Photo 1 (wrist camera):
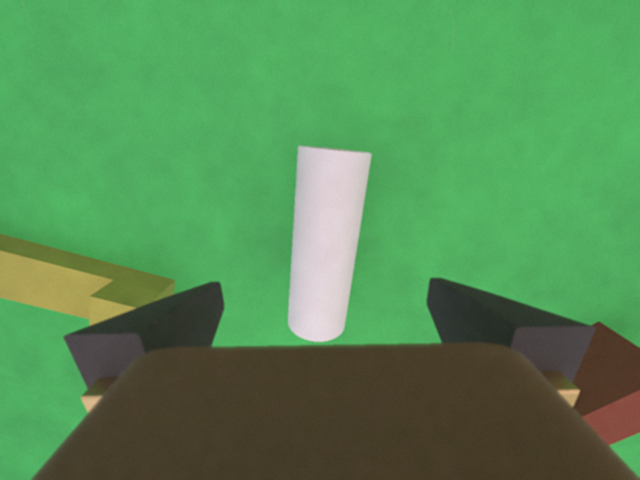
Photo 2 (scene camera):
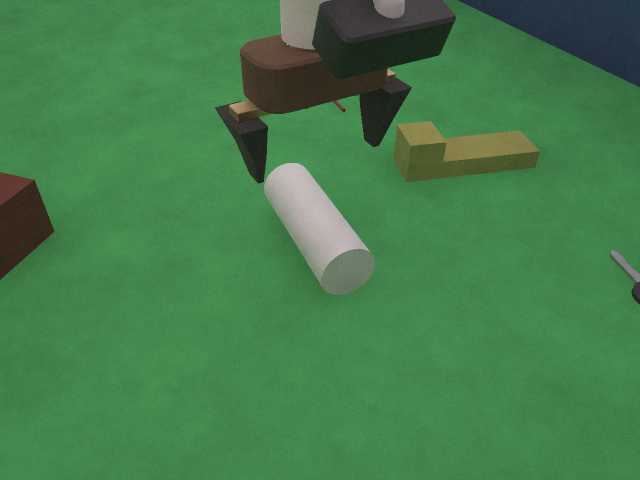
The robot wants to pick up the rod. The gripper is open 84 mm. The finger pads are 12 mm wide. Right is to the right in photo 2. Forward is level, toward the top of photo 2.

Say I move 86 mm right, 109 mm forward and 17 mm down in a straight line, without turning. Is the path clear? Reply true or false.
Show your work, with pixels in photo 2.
Path of the gripper's tip: (316, 160) to (419, 108)
Height above the table: 75 mm to 58 mm
Nothing is in the way.
Answer: true
